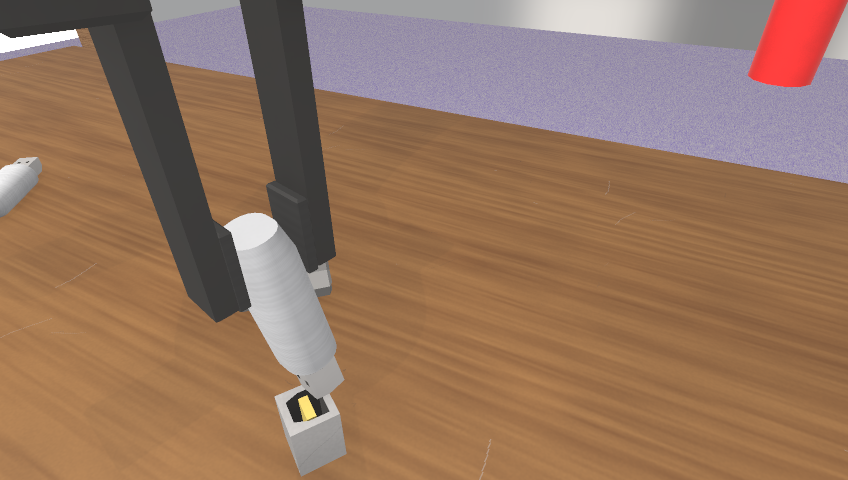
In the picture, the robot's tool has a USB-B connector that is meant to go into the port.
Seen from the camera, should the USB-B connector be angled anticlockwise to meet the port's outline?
No
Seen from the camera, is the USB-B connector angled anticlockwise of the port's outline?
Yes
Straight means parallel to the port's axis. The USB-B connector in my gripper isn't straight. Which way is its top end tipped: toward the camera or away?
Toward the camera.
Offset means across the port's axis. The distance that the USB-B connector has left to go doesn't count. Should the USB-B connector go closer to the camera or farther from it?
Closer
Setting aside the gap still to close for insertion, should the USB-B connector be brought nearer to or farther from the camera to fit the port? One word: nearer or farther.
nearer
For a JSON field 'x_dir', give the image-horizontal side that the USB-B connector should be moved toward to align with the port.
left
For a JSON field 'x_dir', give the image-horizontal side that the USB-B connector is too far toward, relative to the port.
right
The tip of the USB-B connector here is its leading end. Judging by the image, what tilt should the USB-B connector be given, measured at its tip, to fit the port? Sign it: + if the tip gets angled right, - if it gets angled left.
-9°
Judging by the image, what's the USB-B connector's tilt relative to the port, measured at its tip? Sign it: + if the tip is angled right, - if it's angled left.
9°
